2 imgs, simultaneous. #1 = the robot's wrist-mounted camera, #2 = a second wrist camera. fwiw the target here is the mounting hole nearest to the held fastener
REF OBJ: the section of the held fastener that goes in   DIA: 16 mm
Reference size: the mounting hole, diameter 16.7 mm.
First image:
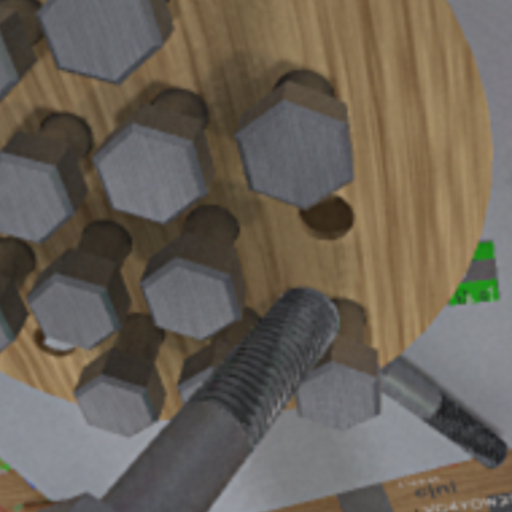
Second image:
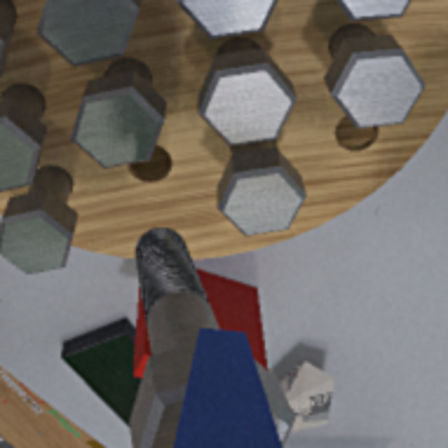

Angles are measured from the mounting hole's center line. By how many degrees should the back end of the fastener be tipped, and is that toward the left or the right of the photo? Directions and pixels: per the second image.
6°, toward the left.
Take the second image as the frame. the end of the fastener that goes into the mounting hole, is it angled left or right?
left
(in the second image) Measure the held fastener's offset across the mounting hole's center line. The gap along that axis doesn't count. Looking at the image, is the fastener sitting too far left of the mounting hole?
No
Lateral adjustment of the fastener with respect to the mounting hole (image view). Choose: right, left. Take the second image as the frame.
Left
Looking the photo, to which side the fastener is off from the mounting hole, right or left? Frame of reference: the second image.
Right
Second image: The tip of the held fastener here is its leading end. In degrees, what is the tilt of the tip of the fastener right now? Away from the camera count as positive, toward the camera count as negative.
+19°
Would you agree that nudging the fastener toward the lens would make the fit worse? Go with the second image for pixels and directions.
Yes
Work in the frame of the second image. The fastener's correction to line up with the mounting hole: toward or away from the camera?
Away
